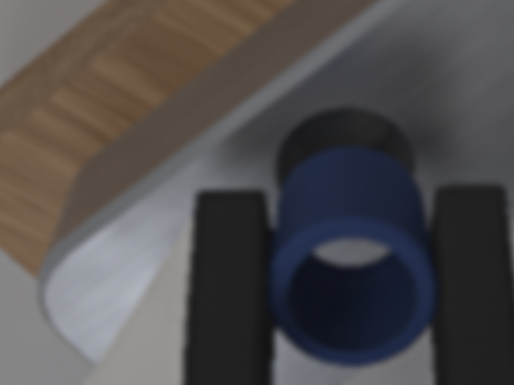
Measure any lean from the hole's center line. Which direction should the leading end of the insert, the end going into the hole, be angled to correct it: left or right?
left
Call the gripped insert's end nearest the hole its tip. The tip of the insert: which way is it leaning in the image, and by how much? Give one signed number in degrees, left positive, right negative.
-3°
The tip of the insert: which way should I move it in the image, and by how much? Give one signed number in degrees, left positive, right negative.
3°
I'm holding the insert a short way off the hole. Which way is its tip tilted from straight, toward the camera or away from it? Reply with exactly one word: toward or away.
away
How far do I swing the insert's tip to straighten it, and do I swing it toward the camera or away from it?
4°, toward the camera
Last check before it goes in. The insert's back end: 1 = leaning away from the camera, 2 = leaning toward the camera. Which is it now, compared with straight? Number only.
2
